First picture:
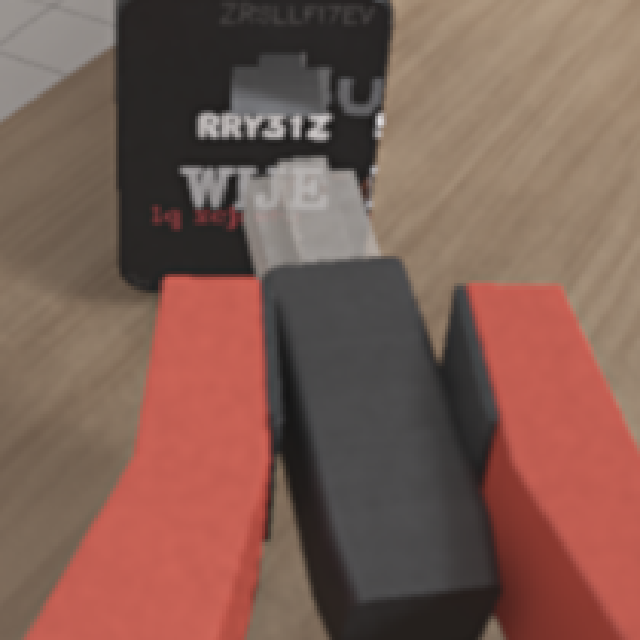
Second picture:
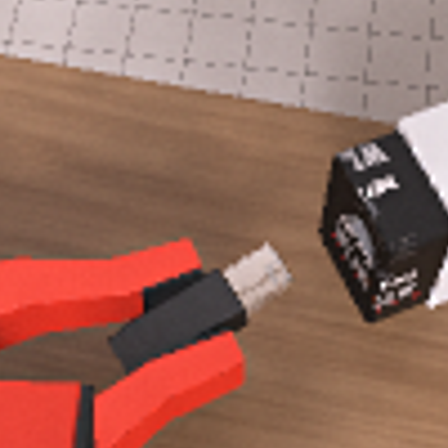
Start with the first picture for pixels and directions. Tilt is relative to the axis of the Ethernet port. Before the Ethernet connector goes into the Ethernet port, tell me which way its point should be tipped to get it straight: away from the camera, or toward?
Away

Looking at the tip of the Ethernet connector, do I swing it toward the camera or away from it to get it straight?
Away

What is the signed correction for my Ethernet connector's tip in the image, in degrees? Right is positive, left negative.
6.0°

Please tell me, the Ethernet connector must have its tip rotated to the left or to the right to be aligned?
To the right.

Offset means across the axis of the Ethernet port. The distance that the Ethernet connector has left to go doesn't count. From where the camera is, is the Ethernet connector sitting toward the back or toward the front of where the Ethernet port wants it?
front

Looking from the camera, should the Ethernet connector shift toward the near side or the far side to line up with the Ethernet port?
Far side
